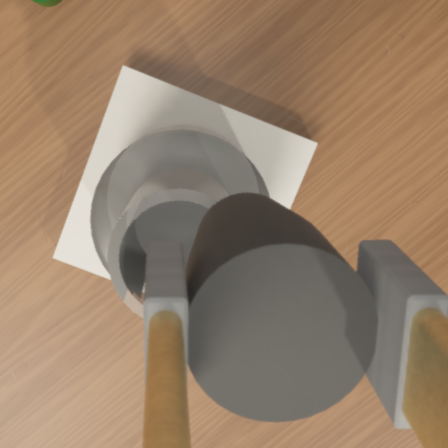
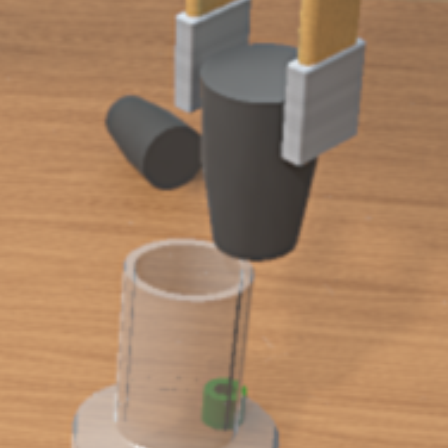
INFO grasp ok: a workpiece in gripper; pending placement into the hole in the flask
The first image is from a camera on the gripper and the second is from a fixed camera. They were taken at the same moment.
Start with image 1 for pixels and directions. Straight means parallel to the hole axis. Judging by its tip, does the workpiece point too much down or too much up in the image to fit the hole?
up
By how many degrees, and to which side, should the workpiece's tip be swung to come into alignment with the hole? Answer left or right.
2 degrees, right
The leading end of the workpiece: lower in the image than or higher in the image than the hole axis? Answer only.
higher
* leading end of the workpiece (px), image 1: (245, 240)
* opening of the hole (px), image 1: (178, 259)
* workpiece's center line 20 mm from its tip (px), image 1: (258, 274)
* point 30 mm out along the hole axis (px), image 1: (175, 296)
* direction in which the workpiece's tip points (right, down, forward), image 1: [-0.04, -0.29, 0.96]
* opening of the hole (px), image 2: (188, 269)
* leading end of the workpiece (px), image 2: (255, 238)
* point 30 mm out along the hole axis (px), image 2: (197, 162)
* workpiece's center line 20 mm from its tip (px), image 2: (258, 168)
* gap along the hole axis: 12.5 mm
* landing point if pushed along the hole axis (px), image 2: (250, 281)
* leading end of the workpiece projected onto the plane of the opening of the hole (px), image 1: (241, 229)
